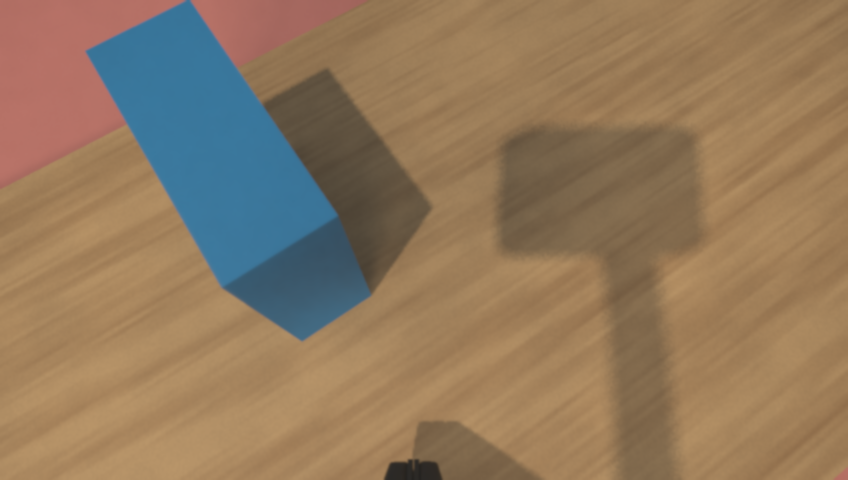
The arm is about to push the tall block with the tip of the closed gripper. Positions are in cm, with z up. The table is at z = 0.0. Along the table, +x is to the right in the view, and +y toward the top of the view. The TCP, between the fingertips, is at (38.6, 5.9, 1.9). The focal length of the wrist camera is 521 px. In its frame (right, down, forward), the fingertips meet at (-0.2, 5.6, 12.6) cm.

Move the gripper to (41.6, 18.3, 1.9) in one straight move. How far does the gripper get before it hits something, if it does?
All the way
